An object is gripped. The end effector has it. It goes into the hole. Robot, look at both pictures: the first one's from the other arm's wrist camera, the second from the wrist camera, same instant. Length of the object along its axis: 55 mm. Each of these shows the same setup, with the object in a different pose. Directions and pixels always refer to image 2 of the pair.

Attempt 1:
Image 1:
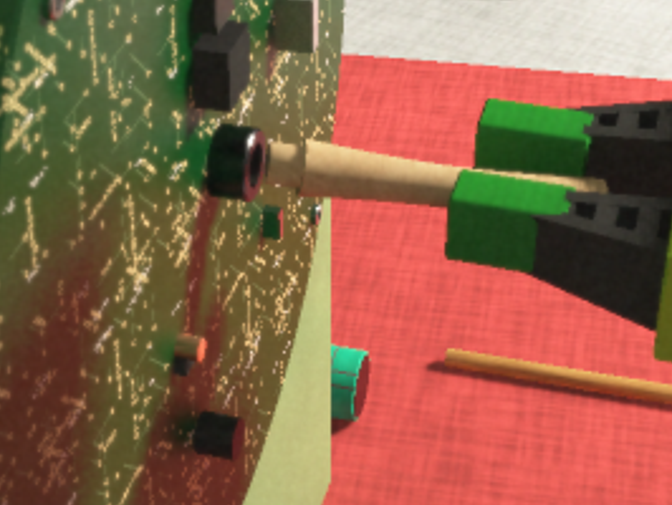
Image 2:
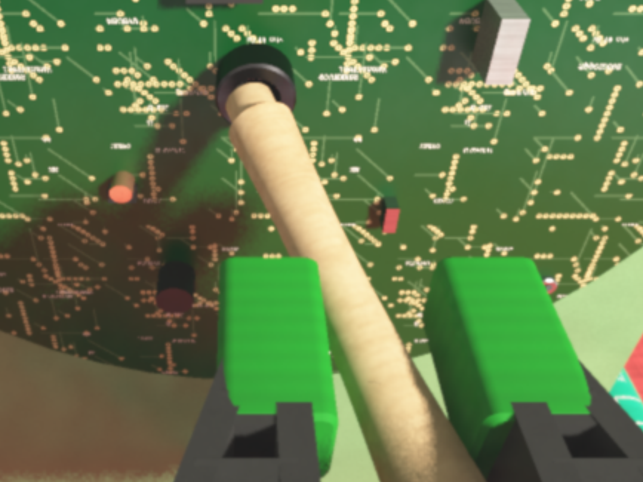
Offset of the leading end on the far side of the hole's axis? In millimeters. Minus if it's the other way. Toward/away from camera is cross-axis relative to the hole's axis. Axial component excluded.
-1.7
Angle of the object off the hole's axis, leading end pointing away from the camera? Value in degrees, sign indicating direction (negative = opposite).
-13

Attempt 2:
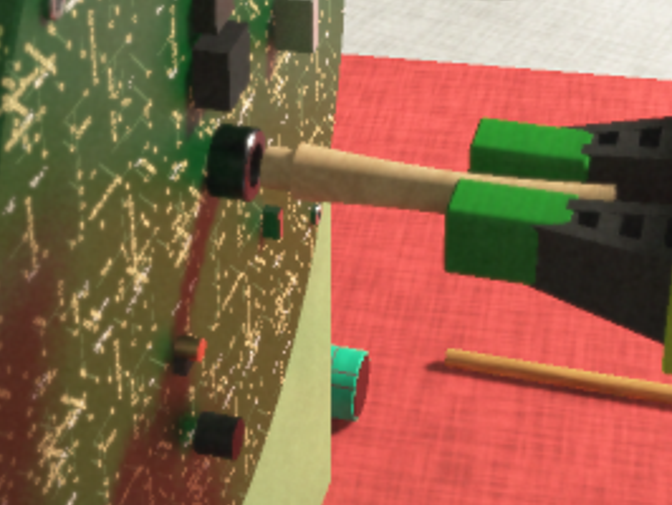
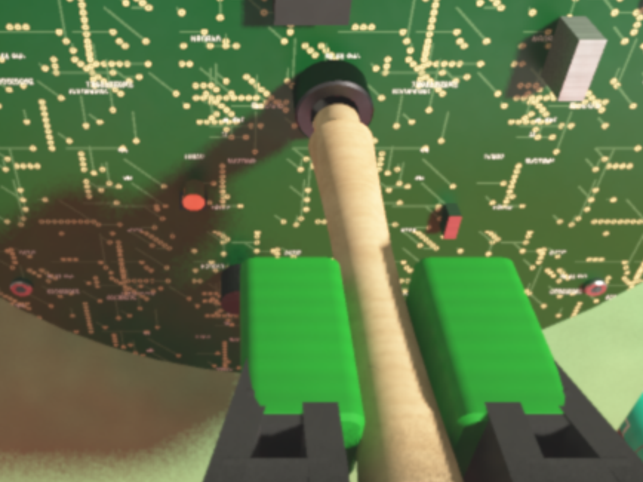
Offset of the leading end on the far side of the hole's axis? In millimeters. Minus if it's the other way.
0.0
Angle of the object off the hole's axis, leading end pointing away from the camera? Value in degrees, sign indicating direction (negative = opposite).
0

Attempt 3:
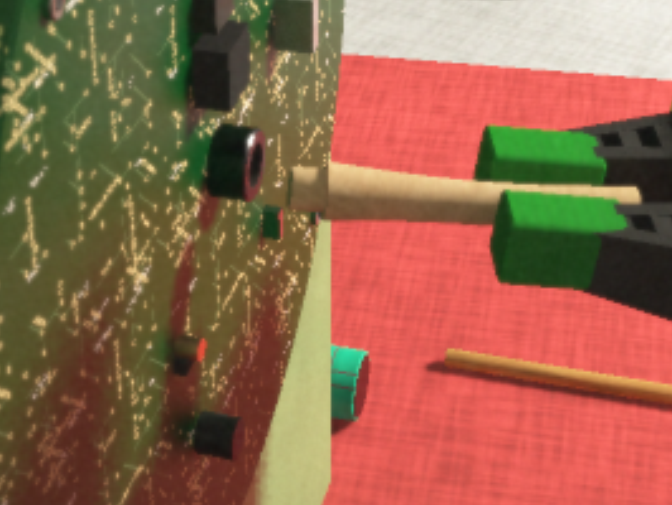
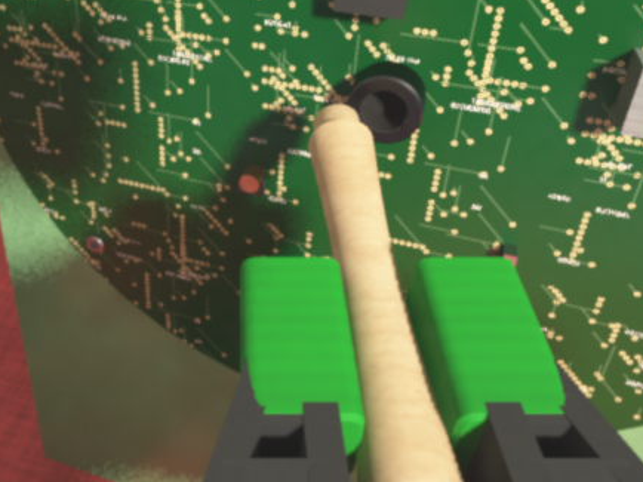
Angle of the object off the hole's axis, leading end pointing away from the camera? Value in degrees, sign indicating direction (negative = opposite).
-5
